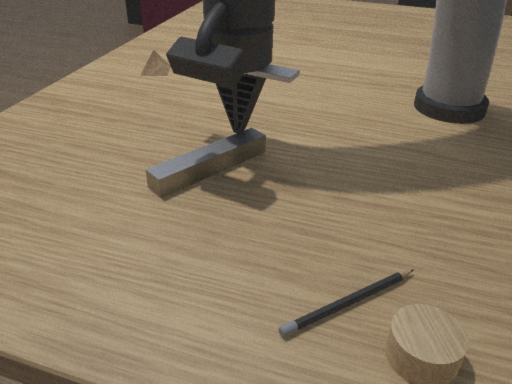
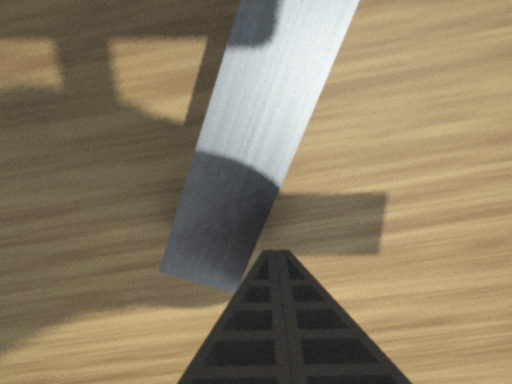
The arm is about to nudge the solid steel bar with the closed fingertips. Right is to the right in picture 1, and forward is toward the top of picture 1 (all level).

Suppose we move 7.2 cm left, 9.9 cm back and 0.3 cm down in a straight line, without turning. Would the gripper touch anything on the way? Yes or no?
Yes
